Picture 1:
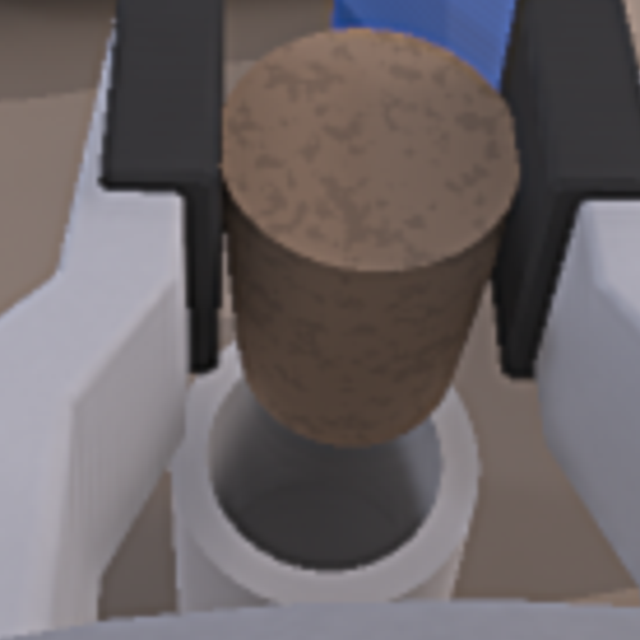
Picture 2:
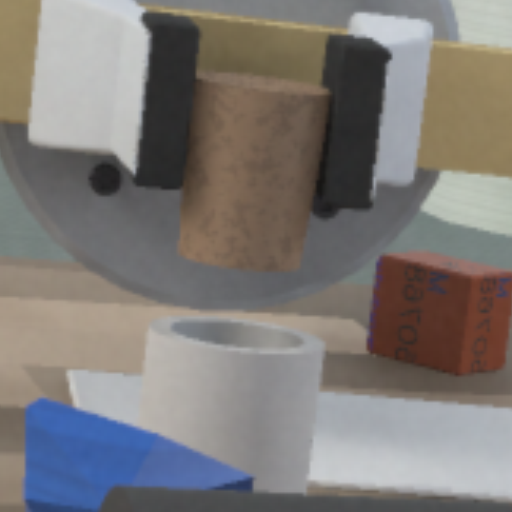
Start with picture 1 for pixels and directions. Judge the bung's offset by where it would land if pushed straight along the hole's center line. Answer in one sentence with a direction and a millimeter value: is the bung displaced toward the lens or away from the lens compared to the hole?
It is displaced 4 mm away from the lens.
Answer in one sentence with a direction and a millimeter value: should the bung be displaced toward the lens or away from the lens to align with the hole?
It should be displaced 4 mm toward the lens.
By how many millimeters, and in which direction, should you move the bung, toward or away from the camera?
4 mm toward the camera
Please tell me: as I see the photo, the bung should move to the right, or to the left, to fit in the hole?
To the left
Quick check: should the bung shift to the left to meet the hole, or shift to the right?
It should shift to the left.
